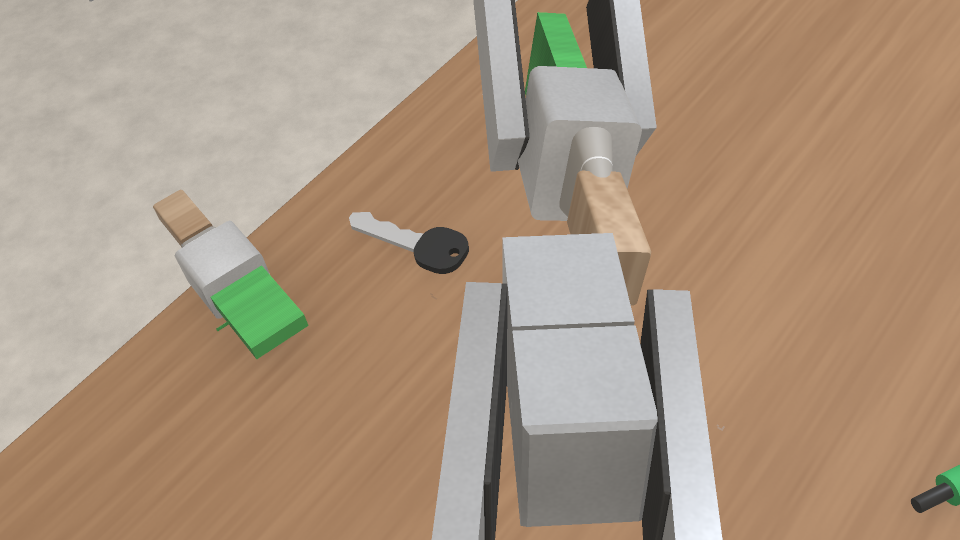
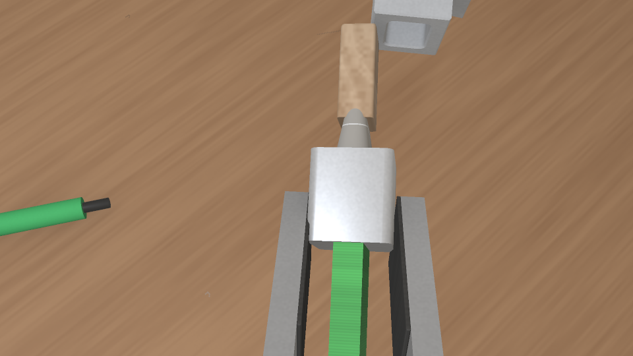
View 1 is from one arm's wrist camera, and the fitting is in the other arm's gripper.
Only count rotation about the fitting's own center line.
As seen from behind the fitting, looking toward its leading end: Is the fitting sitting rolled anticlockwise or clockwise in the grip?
anticlockwise
